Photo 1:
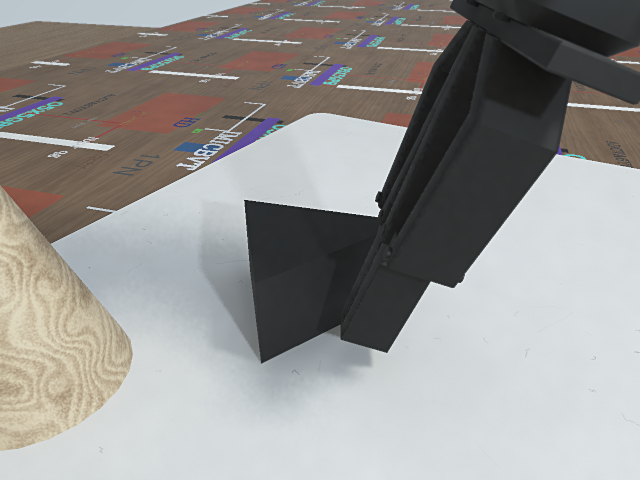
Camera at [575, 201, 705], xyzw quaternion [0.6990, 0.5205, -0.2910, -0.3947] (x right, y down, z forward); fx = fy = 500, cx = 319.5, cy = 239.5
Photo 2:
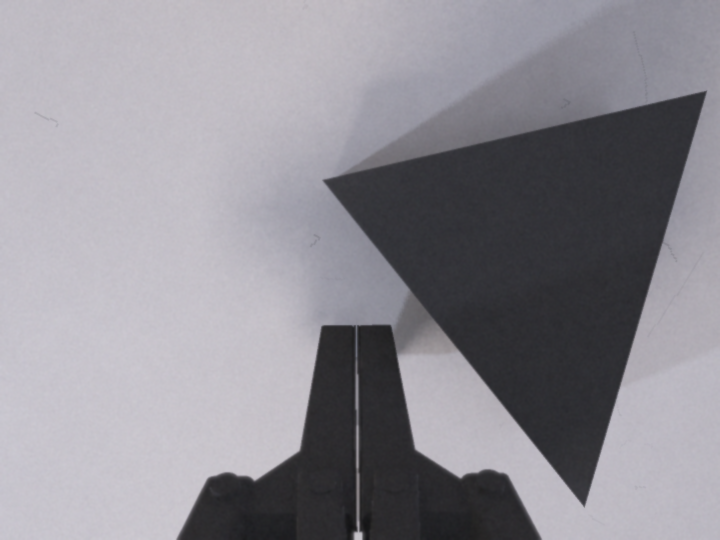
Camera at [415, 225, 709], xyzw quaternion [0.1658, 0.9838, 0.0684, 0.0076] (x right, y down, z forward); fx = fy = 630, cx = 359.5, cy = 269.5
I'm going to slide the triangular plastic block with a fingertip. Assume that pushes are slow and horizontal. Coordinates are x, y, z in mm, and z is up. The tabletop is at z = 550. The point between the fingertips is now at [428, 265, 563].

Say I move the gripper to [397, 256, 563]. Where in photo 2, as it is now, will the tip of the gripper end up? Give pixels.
[469, 282]

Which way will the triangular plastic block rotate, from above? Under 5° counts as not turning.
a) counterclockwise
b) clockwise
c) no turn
c

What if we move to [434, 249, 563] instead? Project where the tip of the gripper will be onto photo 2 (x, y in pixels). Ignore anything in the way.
[311, 308]

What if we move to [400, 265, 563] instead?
[470, 323]

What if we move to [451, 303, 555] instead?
[323, 514]
